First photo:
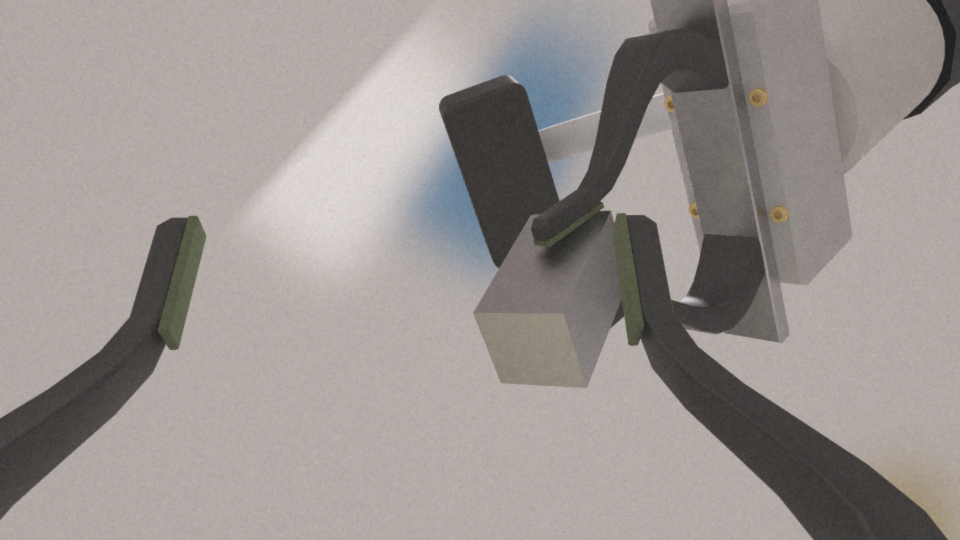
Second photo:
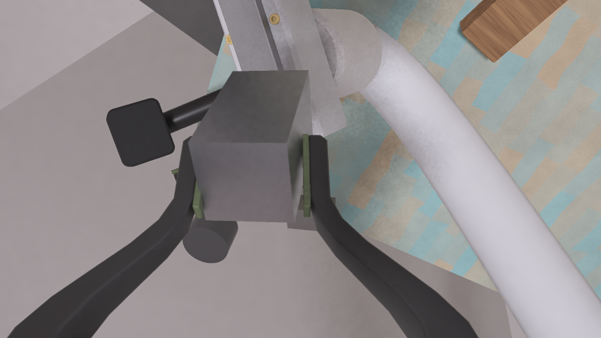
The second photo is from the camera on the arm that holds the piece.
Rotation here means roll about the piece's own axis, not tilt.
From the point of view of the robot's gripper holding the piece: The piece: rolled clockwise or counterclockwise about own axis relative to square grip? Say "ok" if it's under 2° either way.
Counterclockwise
